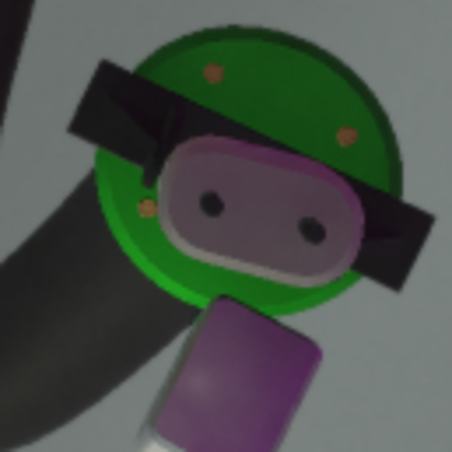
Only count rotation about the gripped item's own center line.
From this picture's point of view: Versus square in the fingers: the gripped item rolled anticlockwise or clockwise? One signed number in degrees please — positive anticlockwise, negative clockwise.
12
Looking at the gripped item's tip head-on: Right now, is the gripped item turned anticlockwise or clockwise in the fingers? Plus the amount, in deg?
anticlockwise, 12 degrees
